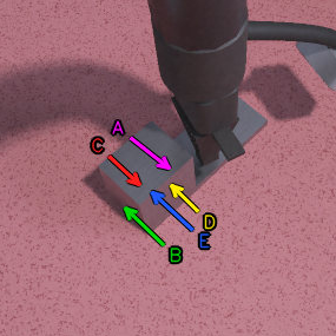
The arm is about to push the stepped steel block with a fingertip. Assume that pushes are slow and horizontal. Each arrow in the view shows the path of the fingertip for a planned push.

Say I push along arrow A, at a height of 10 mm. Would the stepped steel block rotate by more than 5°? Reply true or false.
true
